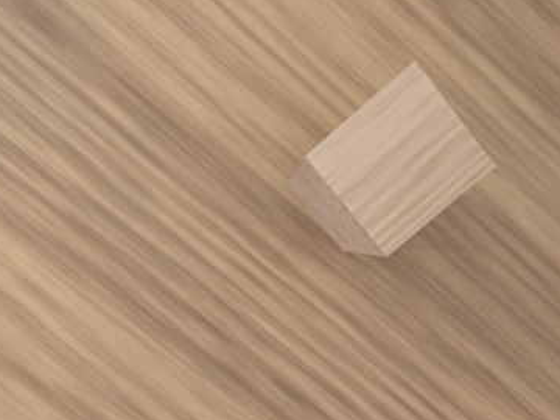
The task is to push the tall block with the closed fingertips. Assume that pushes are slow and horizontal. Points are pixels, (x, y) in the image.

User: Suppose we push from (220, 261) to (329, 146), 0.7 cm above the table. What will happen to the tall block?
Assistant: It slides, and turns clockwise by about 25° (seen from above).
